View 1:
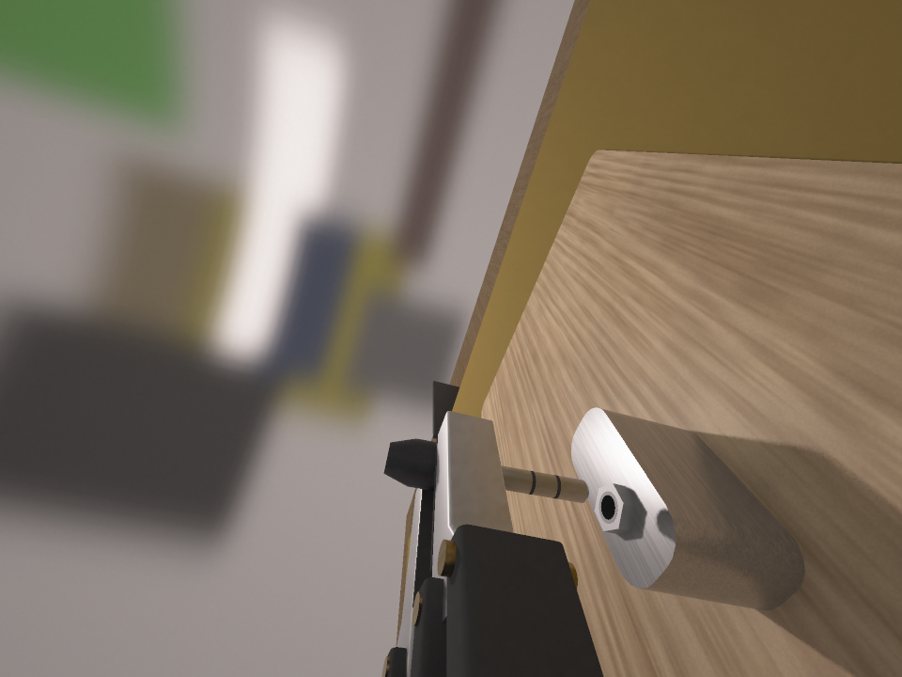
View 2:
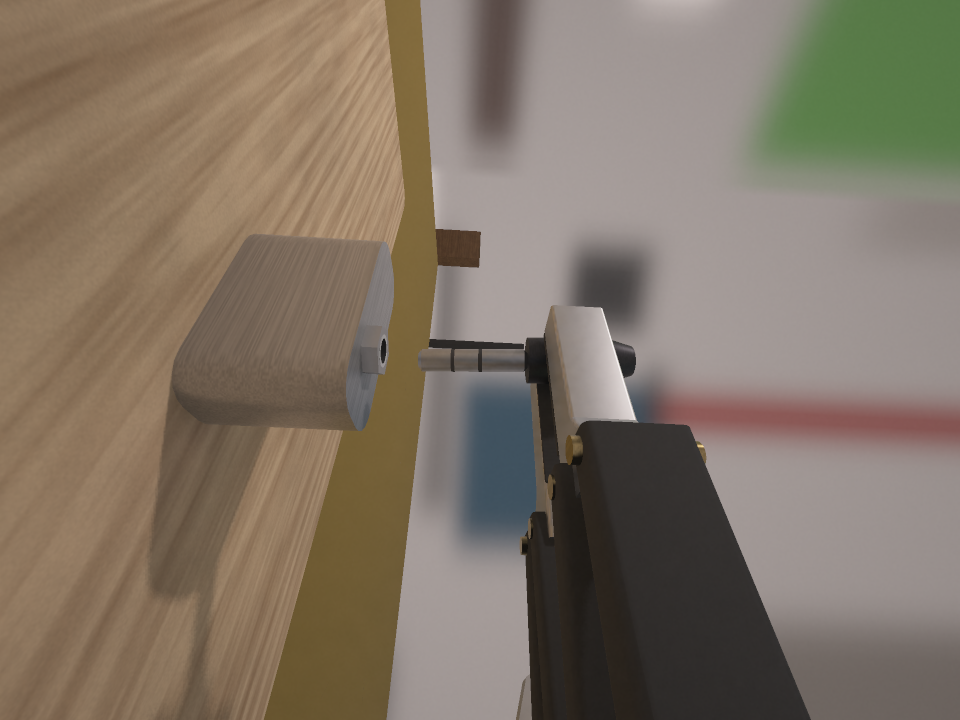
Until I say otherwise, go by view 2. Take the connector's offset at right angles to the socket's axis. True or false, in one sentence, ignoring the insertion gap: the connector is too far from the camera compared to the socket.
True, it is too far from the camera.
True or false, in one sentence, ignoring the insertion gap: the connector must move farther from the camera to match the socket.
False, it must not move farther from the camera.
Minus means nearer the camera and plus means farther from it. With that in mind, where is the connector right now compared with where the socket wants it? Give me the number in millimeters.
+3.2 mm
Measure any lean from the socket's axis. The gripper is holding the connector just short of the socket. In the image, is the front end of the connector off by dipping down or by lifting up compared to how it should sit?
down
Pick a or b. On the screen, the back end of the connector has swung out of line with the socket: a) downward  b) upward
b
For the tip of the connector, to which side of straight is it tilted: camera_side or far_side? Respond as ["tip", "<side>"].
["tip", "far_side"]
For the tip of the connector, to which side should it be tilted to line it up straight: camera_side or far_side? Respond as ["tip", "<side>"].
["tip", "camera_side"]
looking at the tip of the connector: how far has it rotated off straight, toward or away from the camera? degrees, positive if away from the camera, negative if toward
+2°
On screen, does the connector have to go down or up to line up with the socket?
Up
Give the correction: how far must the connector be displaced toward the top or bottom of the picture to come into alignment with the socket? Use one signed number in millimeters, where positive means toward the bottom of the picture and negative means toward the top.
-2.0 mm
